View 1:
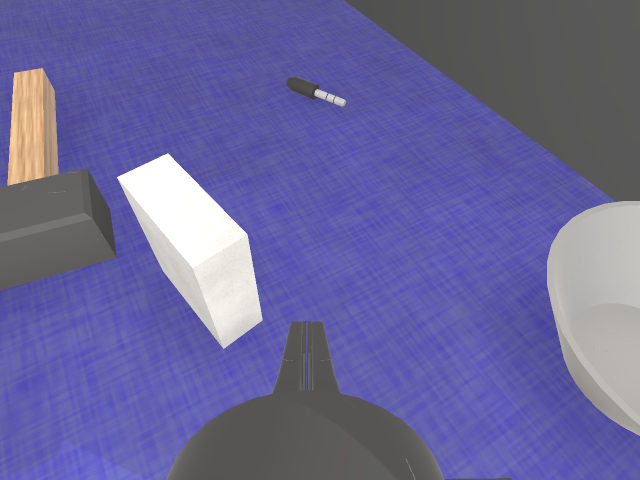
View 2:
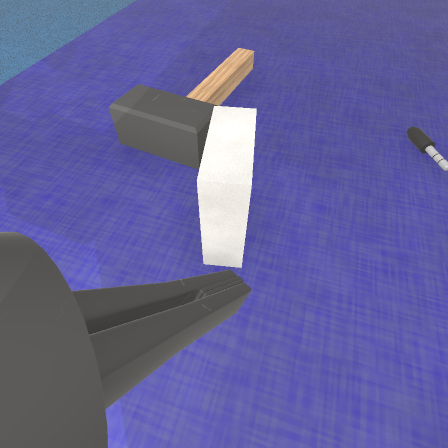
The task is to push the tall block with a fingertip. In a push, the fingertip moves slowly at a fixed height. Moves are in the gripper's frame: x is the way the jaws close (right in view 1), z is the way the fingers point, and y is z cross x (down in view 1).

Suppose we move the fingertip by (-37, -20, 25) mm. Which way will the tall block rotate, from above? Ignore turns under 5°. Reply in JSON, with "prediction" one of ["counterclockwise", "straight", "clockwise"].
{"prediction": "straight"}
